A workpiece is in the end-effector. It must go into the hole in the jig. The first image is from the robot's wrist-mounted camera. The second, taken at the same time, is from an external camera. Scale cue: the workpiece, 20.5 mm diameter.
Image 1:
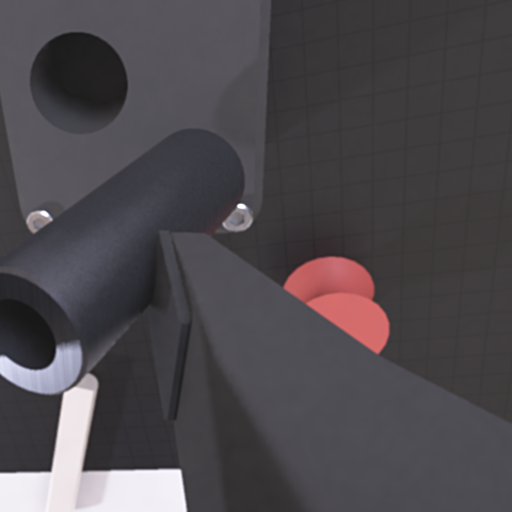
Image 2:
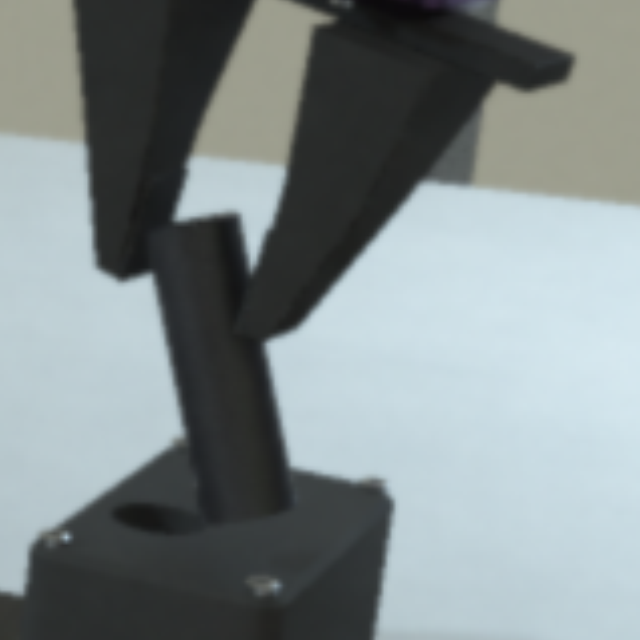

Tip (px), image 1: (195, 178)
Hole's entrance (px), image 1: (78, 85)
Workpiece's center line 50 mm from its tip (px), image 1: (68, 292)
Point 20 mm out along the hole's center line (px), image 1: (58, 114)
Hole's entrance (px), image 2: (158, 518)
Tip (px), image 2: (249, 512)
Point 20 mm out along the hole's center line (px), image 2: (169, 431)
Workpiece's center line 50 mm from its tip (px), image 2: (203, 279)
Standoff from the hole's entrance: 11.4 mm
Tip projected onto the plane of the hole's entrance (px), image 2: (242, 564)
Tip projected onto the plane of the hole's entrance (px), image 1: (197, 157)
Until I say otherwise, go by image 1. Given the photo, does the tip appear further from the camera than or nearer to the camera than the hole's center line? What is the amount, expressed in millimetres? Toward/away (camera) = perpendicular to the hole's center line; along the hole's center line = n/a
Further, 6.9 mm
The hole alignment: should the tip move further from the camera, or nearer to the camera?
Nearer
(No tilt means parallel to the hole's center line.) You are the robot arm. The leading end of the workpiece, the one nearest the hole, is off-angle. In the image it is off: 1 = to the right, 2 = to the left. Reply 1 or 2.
1
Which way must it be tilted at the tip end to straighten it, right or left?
left
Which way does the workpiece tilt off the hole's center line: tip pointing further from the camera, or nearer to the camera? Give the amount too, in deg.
Nearer, 5 degrees
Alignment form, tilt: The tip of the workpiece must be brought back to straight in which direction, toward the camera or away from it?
The tip must be brought back 5° away from the camera.
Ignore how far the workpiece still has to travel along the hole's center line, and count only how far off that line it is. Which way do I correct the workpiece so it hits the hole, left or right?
left
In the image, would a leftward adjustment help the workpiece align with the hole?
Yes
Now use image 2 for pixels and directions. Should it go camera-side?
No.
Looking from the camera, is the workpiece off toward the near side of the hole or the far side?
Near side
